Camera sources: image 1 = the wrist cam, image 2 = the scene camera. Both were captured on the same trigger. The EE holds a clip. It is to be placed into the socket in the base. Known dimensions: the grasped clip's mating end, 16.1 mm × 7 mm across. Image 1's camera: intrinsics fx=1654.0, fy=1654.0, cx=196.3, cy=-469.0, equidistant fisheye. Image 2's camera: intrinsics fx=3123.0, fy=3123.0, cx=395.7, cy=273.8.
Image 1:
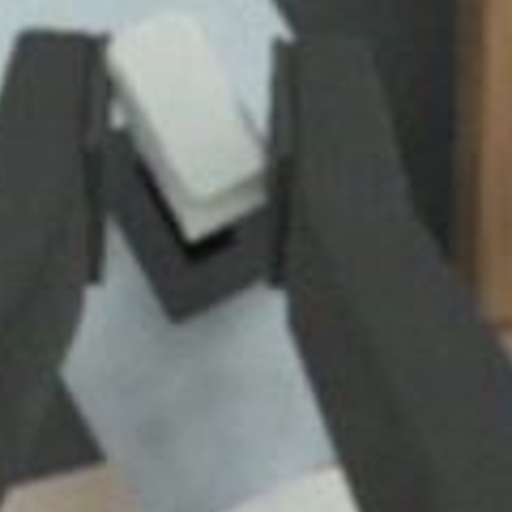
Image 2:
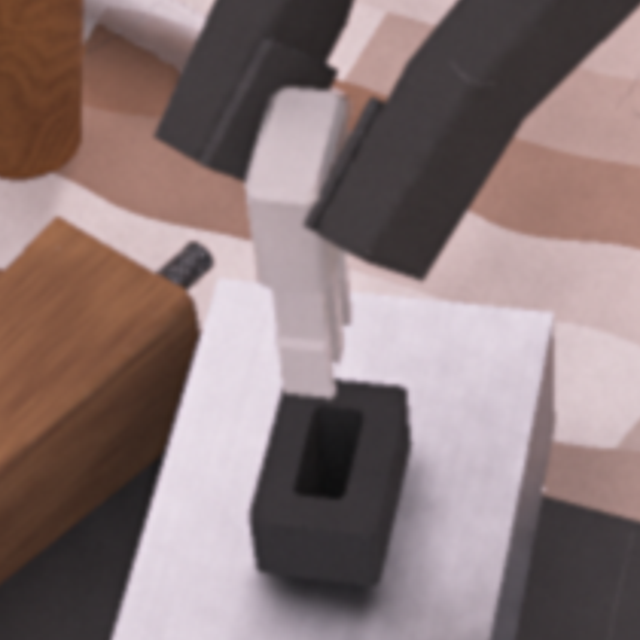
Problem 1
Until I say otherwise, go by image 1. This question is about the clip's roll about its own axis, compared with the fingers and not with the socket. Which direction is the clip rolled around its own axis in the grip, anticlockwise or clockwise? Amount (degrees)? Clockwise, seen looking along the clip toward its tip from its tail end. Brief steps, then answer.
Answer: Across its tip, its midline runs from [161, 189] to [212, 163]
Square in the fingers, that would run from [158, 176] to [215, 177]
So it's rolled about 30° anticlockwise
So: 30° anticlockwise
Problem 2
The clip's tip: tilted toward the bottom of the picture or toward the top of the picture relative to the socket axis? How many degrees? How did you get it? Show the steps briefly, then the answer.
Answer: Tip at [187, 176]
30 mm back along its center line: [188, 131]
If it were straight, that would be at [189, 131]
The difference has a component of 0.2 px toward the top of the picture
At about 9.08 px/mm, that's 0.2 / 9.08 = 0.0 mm
Its tail end leans asin(0.0 / 30) = 0° that way
So: 0°
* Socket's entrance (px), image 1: [185, 202]
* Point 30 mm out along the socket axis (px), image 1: [186, 165]
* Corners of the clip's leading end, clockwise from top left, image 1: [134, 139], [184, 114], [240, 213], [189, 240]
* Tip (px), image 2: [318, 354]
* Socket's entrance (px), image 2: [329, 452]
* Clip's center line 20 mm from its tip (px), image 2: [308, 258]
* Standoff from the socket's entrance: 21.5 mm
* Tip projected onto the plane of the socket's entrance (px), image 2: [328, 452]
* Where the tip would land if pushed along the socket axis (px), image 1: [185, 202]
